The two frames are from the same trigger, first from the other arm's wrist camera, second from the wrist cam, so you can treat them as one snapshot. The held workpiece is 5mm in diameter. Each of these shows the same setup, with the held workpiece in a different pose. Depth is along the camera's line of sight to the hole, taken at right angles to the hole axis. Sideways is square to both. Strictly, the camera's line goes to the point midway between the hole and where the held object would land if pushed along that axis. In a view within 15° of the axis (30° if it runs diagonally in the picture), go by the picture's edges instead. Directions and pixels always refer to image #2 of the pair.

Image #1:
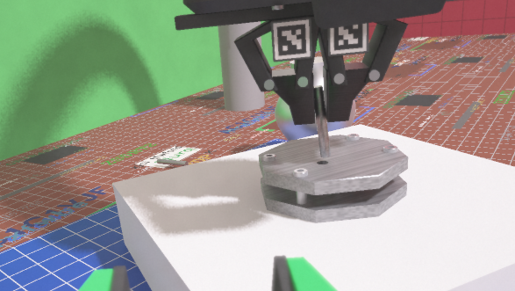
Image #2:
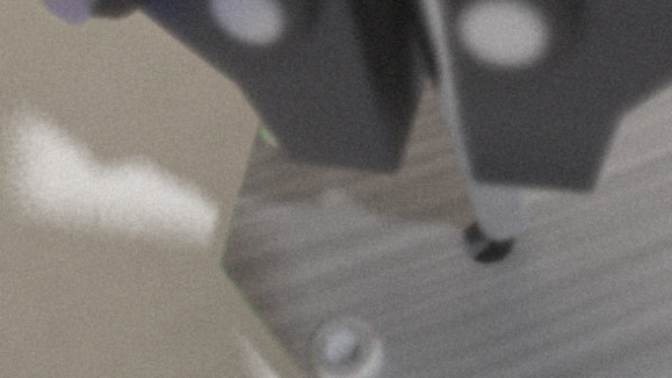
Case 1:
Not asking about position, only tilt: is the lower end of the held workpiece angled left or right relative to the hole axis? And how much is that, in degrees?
right, 4°
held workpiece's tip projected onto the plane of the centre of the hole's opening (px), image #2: [505, 234]

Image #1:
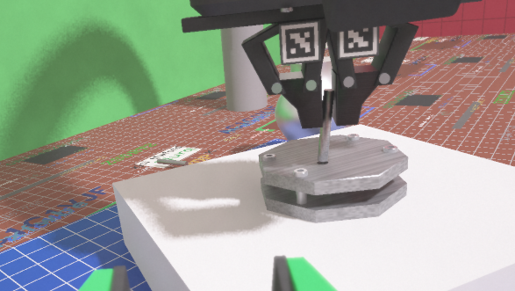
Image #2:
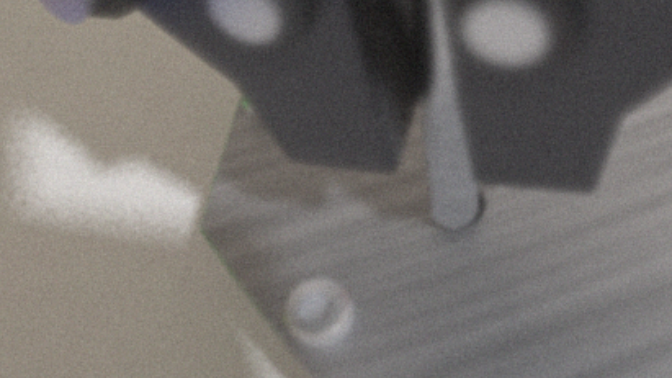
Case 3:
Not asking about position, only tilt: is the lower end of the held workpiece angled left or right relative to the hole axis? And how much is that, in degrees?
left, 6°
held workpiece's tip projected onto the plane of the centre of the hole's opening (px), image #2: [456, 216]

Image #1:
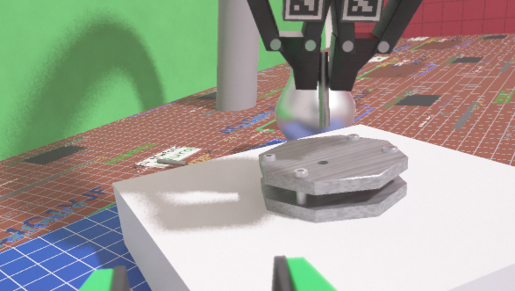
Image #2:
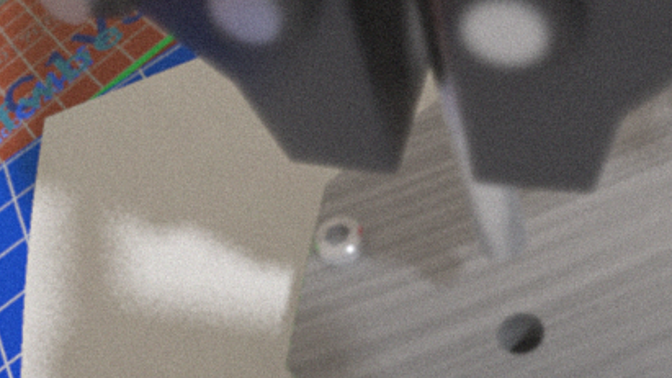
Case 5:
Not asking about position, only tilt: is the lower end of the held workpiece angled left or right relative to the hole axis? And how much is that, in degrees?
left, 4°
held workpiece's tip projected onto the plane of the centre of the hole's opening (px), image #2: [535, 326]

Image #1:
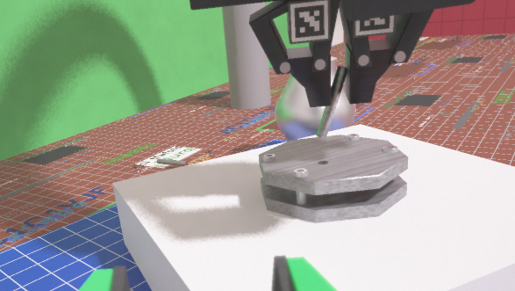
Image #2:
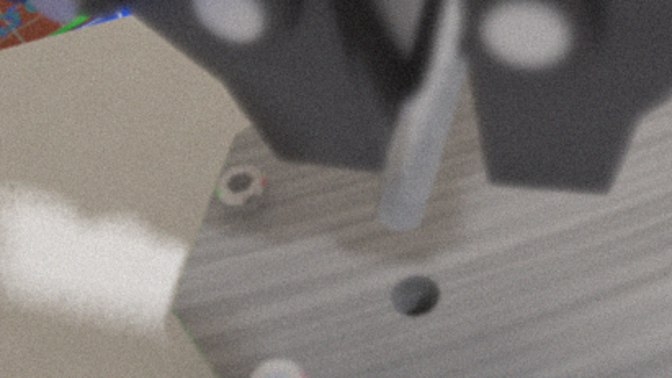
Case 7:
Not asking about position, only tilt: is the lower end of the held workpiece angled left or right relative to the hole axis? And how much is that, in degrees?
left, 16°
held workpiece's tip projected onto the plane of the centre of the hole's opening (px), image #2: [418, 280]

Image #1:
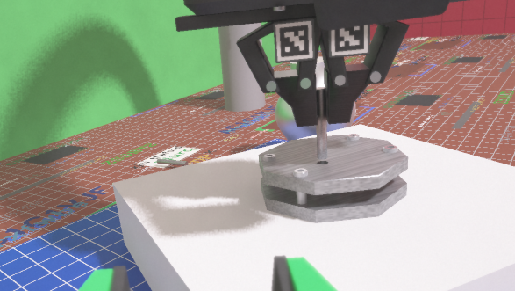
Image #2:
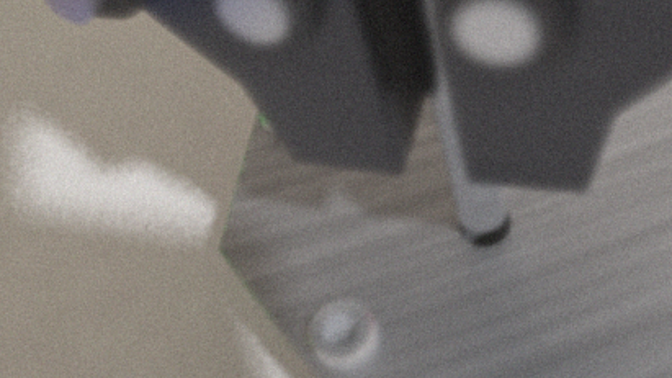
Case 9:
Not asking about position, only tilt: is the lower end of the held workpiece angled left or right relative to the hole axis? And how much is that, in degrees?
0°
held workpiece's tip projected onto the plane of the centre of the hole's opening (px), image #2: [484, 224]

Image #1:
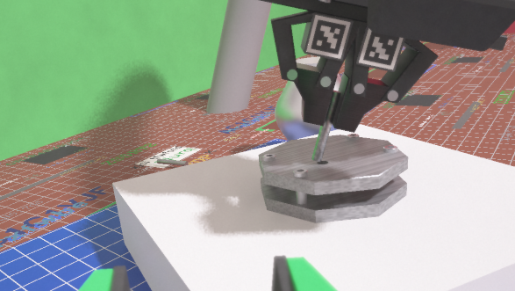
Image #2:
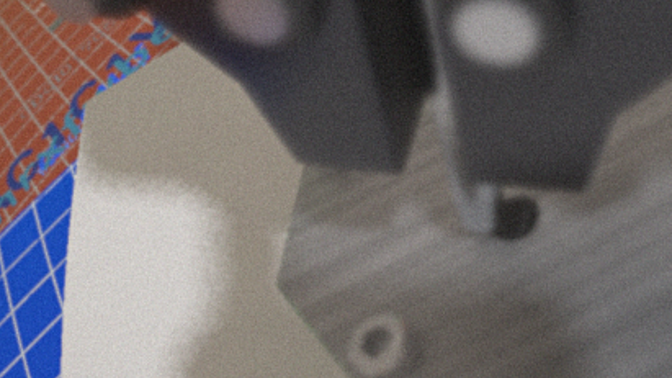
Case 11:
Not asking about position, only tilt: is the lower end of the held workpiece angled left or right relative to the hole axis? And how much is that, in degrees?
left, 13°
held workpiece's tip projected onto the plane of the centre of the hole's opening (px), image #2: [488, 220]
